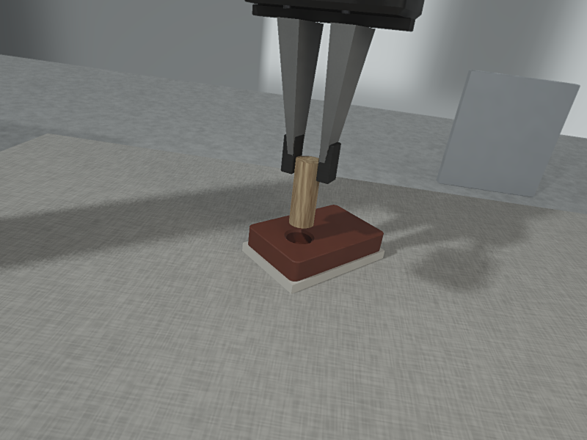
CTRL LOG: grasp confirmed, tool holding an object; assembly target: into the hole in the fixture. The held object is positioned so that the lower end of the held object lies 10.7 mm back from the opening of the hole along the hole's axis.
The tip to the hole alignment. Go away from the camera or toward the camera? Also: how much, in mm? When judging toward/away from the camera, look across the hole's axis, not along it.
0.0 mm
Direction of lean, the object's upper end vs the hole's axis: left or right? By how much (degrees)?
left, 1.0 degrees
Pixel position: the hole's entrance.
(299, 236)
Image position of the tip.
(301, 222)
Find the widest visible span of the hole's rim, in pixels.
26 px
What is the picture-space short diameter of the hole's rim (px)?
12 px
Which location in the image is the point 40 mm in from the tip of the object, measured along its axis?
(308, 166)
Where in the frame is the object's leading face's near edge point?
(300, 228)
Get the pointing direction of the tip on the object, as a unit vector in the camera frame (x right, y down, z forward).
[-0.10, 0.90, 0.42]
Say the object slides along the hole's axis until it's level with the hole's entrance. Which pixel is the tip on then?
(299, 236)
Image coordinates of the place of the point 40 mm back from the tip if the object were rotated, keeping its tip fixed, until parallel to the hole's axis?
(309, 167)
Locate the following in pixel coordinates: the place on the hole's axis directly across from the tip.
(301, 222)
